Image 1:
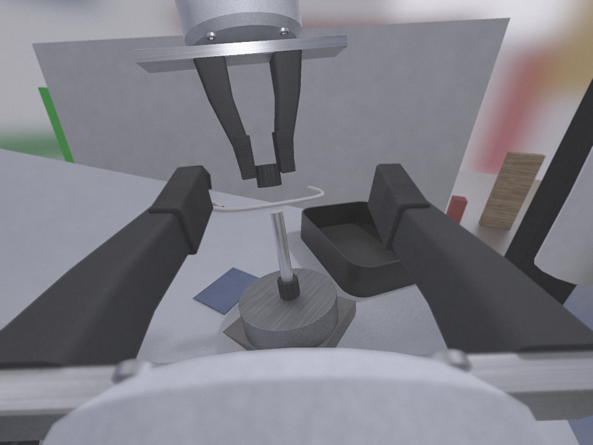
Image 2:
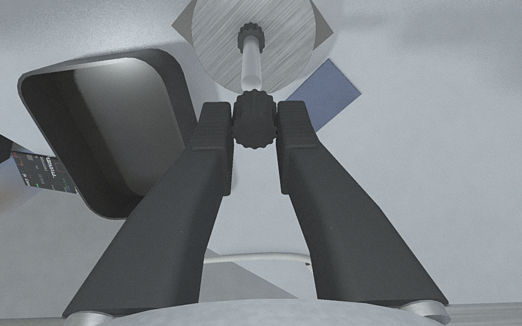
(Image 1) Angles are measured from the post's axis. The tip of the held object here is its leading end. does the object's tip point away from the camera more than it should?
no

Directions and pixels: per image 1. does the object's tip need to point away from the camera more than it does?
yes

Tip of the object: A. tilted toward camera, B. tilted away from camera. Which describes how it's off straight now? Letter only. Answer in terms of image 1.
A

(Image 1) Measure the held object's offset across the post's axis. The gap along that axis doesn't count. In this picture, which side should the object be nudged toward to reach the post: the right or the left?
It should be nudged toward the right.

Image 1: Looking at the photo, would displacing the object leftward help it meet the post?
No

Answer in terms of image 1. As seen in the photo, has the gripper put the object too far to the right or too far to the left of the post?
It has put it too far to the left.

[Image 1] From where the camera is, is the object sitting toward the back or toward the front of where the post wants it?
back

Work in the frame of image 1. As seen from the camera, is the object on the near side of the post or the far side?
far
